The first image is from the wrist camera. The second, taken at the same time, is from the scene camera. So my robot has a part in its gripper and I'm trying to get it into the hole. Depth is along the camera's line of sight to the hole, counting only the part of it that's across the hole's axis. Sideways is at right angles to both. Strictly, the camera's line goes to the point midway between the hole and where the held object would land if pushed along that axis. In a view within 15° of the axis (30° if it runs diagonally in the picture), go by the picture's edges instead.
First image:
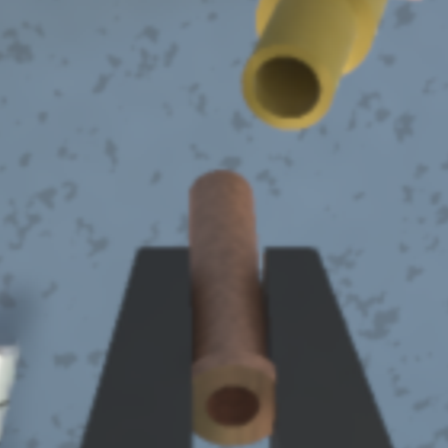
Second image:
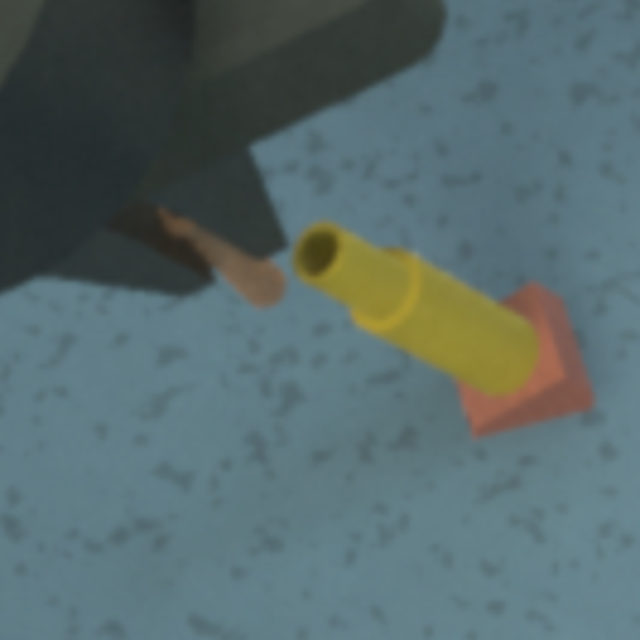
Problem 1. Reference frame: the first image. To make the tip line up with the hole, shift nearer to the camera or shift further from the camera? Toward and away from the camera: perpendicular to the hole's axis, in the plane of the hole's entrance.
Nearer
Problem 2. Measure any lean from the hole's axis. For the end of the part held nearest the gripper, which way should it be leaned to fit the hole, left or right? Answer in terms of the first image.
left
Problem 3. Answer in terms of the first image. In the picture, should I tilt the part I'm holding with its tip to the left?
No
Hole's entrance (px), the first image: (286, 87)
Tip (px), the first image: (220, 197)
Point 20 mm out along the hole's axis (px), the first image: (249, 171)
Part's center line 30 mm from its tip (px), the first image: (231, 385)
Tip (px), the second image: (265, 286)
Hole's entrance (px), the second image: (318, 252)
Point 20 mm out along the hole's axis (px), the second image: (241, 209)
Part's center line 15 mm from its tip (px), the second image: (229, 249)
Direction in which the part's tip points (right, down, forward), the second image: [0.30, 0.39, 0.87]
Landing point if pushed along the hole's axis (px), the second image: (309, 310)
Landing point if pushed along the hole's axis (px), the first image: (243, 148)
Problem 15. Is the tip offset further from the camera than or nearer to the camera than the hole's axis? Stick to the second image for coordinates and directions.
Nearer
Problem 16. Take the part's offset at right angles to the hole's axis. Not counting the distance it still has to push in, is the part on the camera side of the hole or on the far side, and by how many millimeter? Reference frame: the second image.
On the camera side, 3.9 mm.
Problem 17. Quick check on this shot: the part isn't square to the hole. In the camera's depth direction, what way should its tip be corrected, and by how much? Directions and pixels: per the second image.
Toward the camera, 12.4°
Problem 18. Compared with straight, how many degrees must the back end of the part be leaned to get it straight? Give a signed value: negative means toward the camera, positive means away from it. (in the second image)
+12.4°
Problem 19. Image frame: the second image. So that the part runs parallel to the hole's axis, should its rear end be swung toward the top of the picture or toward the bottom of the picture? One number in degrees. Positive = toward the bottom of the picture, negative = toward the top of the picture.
+9.0
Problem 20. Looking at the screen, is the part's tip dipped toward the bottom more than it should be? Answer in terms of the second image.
Yes
